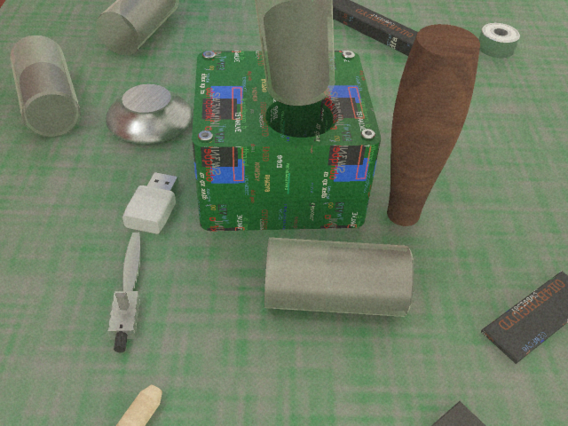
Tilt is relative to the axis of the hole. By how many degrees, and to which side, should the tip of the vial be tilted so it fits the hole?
6.9° to the left
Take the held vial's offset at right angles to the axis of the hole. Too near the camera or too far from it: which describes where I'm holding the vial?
Too far from it.
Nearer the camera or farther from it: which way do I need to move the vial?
Nearer the camera.
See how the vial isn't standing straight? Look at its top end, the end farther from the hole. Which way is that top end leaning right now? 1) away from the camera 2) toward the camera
2
